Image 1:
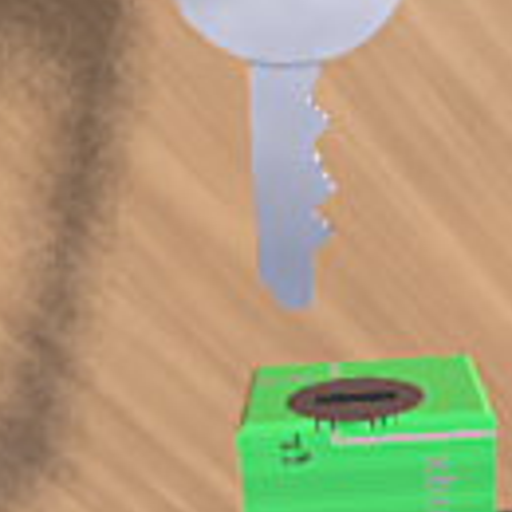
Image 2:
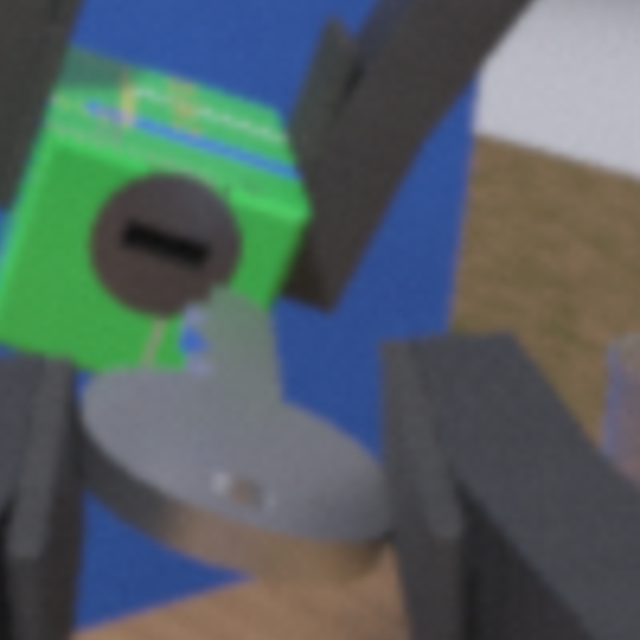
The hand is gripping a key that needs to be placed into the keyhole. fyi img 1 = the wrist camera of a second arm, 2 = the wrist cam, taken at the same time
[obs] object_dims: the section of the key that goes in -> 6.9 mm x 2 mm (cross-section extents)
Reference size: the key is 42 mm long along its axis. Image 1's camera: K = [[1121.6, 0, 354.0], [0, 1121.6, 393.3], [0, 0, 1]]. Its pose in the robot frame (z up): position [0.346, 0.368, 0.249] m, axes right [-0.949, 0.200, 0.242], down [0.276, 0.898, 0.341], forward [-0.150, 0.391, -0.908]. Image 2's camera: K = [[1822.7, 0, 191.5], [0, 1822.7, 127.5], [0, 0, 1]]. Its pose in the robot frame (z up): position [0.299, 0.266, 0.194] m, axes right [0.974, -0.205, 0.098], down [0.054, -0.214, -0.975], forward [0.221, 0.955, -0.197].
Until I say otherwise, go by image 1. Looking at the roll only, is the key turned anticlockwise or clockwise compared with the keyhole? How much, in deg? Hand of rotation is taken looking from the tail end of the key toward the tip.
Anticlockwise, 1 degree
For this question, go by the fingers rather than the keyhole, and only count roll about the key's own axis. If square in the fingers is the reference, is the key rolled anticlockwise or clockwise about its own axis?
Clockwise
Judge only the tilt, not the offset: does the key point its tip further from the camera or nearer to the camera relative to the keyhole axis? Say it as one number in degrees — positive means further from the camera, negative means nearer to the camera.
0
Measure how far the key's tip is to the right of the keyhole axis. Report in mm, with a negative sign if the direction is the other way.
-4.7
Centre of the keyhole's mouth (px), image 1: x=355, y=398
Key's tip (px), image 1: x=297, y=307
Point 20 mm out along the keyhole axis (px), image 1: x=342, y=180
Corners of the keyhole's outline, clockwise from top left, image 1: x=314, y=396, x=394, y=391, x=396, y=400, x=314, y=405
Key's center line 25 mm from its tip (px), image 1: x=288, y=14
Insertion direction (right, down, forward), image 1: [0.06, 0.95, 0.31]
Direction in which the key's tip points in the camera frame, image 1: [0.02, 0.95, 0.31]
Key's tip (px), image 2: x=224, y=300
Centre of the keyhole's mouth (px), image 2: x=165, y=245
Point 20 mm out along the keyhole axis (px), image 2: x=172, y=333
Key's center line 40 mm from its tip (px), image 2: x=236, y=532
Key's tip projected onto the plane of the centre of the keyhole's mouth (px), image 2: x=218, y=262
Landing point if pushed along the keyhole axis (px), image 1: x=304, y=401
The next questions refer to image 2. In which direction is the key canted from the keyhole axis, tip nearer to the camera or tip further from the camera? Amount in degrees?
Further, 1 degree
